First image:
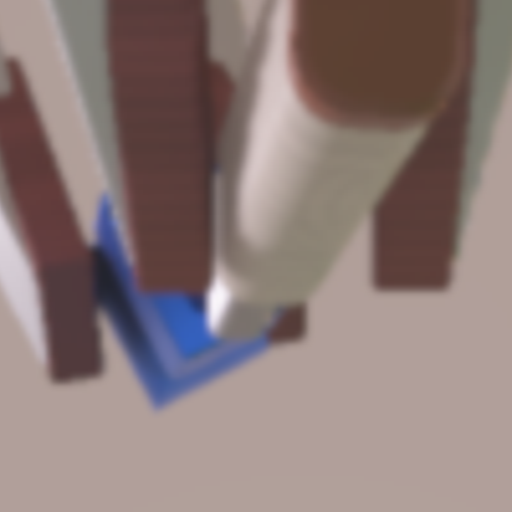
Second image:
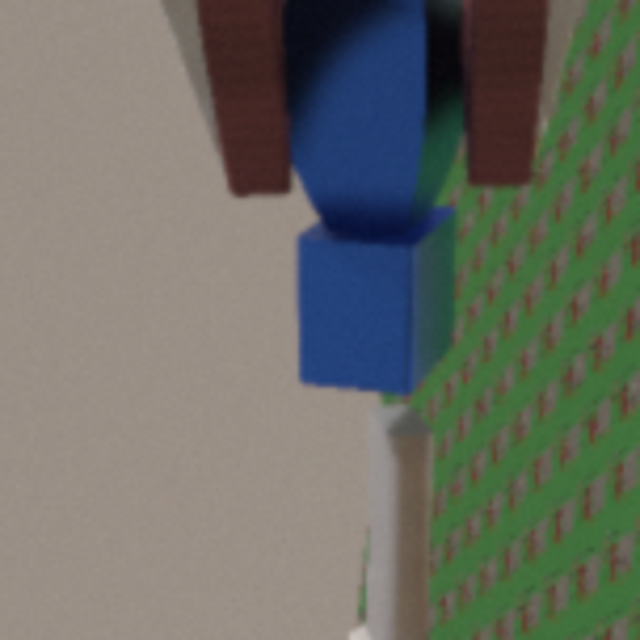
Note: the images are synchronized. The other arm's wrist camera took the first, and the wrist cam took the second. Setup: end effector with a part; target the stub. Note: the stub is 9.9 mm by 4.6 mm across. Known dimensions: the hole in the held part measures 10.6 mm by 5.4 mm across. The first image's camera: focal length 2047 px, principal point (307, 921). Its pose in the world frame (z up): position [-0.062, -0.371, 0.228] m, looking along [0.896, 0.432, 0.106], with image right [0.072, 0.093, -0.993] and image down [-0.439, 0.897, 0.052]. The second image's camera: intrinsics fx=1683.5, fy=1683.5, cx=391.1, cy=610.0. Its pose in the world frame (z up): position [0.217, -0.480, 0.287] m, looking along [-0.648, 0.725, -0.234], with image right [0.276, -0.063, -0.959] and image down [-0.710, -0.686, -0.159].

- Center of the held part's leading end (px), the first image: (194, 251)
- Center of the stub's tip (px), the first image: (238, 282)
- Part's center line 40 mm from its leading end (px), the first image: (163, 322)
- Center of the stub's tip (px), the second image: (400, 420)
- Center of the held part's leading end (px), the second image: (378, 365)
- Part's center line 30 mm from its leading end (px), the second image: (380, 37)
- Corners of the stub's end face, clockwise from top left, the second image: (366, 407), (409, 404), (436, 434), (391, 437)
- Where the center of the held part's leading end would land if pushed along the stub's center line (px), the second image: (377, 434)
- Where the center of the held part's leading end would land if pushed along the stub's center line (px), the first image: (201, 233)

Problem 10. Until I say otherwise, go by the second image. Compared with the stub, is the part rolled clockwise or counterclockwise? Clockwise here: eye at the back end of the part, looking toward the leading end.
Clockwise

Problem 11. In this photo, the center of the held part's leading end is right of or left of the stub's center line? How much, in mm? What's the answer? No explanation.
Left, 2.3 mm

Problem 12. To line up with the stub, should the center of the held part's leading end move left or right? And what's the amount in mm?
Right, 2.3 mm

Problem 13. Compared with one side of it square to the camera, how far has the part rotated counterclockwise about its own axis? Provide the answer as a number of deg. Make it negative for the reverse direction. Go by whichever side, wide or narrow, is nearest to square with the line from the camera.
-16.4

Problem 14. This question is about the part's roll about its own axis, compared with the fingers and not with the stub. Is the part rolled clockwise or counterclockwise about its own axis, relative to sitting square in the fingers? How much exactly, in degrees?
Clockwise, 16.9°

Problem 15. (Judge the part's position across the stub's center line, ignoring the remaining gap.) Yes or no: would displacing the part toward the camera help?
No

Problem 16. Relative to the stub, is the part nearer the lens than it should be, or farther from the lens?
Nearer

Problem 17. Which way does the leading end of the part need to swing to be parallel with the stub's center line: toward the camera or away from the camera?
Toward

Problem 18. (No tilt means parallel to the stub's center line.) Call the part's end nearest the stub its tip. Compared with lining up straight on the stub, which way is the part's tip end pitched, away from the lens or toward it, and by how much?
Away from the lens, 1.6°

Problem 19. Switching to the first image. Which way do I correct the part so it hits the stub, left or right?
right
